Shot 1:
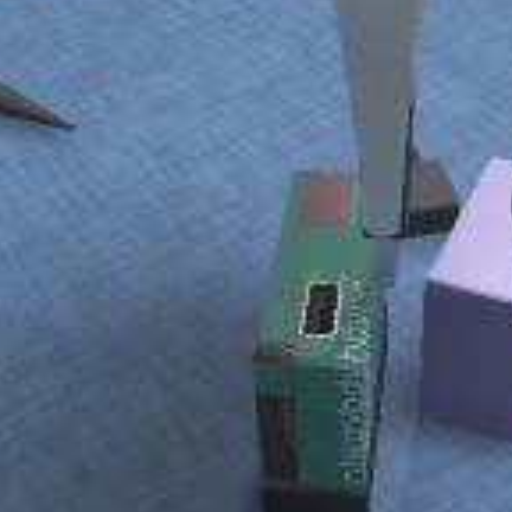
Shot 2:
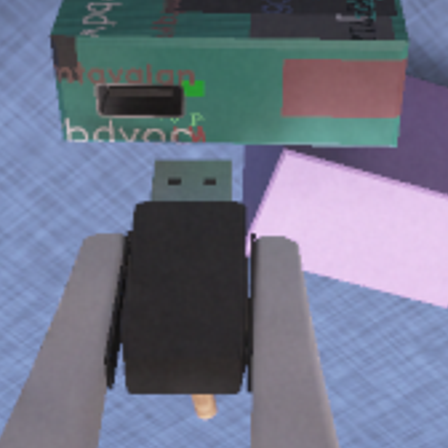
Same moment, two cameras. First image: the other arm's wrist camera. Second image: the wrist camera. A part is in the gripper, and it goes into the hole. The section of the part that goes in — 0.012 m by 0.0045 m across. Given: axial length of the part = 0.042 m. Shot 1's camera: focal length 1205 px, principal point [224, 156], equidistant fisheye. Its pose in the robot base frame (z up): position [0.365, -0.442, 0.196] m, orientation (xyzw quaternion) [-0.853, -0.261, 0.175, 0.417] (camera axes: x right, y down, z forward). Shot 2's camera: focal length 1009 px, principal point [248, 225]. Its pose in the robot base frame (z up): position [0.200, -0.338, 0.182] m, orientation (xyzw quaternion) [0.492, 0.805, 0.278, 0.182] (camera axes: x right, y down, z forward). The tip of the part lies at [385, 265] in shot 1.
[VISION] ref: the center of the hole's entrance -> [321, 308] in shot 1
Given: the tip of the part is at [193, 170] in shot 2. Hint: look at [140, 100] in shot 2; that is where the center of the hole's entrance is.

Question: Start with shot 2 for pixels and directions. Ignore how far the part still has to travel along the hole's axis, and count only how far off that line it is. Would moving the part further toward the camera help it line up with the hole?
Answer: Yes
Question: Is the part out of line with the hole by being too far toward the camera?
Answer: No
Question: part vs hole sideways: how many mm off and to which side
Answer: 9.6 mm, right
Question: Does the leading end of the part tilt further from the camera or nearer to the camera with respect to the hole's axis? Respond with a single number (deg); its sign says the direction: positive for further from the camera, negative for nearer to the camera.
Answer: 0
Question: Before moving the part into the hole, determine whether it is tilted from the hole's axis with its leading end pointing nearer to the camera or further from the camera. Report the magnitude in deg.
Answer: 0°
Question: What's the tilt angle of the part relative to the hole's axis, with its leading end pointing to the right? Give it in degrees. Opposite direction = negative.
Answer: -2
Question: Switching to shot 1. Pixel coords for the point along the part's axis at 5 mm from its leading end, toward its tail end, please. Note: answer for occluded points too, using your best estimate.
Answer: [385, 243]
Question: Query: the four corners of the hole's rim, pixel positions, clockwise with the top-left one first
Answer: [310, 282], [340, 284], [332, 335], [301, 333]
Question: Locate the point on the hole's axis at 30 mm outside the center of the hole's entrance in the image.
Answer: [315, 169]
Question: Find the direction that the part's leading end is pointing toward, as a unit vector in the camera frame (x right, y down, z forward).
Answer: [0.06, 0.82, 0.57]
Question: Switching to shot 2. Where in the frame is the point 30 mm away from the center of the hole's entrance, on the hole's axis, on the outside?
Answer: [116, 226]
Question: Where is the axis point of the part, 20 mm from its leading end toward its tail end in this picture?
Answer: [189, 257]
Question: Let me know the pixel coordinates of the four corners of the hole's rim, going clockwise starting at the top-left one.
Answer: [96, 84], [182, 86], [183, 116], [99, 114]
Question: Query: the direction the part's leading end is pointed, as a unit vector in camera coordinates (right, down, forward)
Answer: [-0.01, -0.64, 0.77]
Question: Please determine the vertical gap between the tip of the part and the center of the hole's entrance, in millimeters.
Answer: 3.4
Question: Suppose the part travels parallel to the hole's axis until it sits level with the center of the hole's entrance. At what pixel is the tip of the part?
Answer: [195, 158]
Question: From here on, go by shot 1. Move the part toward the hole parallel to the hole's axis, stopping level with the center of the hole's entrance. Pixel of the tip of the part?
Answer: [385, 280]
